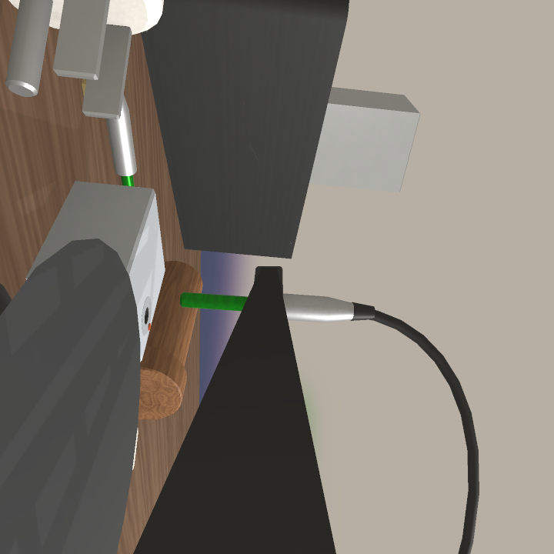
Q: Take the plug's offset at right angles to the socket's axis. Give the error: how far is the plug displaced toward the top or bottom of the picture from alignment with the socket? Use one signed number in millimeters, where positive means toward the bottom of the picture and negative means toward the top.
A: -5.1 mm
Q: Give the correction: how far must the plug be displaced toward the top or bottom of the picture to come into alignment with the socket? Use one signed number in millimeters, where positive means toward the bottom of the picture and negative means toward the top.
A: +5.1 mm
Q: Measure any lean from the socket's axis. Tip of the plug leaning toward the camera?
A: Yes
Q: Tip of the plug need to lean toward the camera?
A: No
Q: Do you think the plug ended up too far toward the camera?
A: Yes
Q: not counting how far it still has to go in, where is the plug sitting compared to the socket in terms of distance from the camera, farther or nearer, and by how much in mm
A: nearer, 5.8 mm
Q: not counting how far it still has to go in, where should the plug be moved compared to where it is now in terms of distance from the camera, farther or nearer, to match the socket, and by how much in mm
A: farther, 5.8 mm
